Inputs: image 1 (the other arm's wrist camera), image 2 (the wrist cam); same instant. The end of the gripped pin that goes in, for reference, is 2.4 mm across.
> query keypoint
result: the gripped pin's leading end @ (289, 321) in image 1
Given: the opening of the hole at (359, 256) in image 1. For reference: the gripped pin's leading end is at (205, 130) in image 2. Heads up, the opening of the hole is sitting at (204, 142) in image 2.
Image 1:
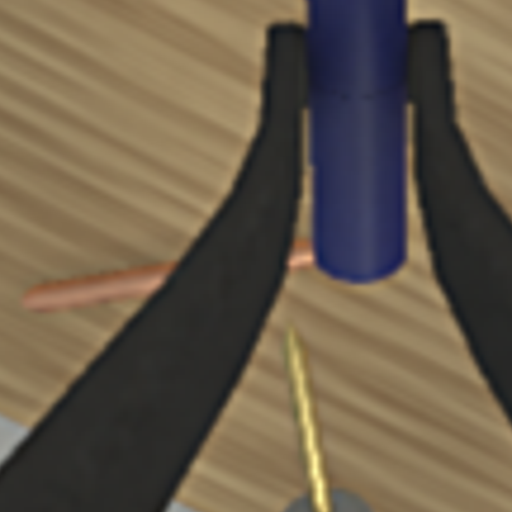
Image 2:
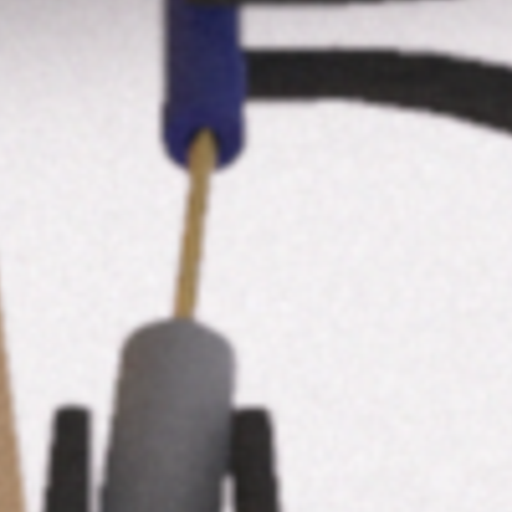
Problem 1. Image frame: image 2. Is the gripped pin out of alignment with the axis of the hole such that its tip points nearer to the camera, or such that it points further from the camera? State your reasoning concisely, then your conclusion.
Tip at (205, 130)
30 mm back along its center line: (179, 351)
If it were straight, that would be at (209, 329)
The difference has a component of 24.0 px further from the camera
At about 8.69 px/mm, that's 24.0 / 8.69 = 2.8 mm
Its rear end leans asin(2.8 / 30) = 5° that way, so its tip points nearer to the camera
Answer: nearer

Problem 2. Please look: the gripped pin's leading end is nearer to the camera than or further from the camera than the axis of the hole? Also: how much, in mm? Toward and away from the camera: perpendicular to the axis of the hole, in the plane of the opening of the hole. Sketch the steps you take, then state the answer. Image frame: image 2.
Image 2: tip at (205, 130), hole at (204, 142)
Image 1: tip at (289, 321), hole at (359, 256)
Let g be the gap along the axis, d the offset away from image 2's camera, and s the offset to the right in image 2
s ≈ 0.2 mm
In image 2 it looks -1.1 mm out along the axis: 0.58 g + 0.82 d = -1.1
In image 1 it looks 6.2 mm out along the axis: 0.78 g + 0.02 d + 0.62 s = 6.2
Solving: g = 8.0 mm, d = -7.0 mm
Answer: 7.0 mm nearer

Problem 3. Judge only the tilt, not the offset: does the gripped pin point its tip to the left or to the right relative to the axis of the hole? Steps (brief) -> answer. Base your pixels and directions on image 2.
Tip at (205, 130)
30 mm back along its center line: (179, 351)
If it were straight, that would be at (209, 329)
The difference has a component of 30.8 px to the left
At about 11.47 px/mm, that's 30.8 / 11.47 = 2.7 mm
Its rear end leans asin(2.7 / 30) = 5° that way, so its tip points to the right
Answer: right
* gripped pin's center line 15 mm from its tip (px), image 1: (307, 426)
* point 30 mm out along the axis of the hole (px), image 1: (362, 486)
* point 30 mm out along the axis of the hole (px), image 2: (207, 330)
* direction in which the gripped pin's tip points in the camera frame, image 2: [0.08, -0.71, 0.70]
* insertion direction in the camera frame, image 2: [-0.01, -0.64, 0.77]
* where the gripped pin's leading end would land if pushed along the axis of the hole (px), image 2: (204, 85)
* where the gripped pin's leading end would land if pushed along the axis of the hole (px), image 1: (287, 257)
